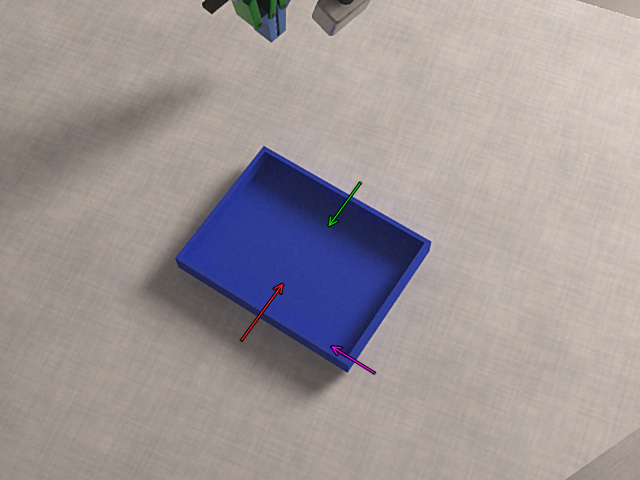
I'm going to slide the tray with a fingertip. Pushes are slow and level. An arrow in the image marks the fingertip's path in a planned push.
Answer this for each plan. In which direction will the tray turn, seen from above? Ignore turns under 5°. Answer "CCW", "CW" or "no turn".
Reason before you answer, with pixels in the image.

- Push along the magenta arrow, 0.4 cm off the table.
Center of mass: [304, 256]
Path: [374, 372] to [332, 347]
Looking along the push, its line passes 5.2 cm left of the center of mass.
Pushing on the left turns it clockwise.
Answer: CW
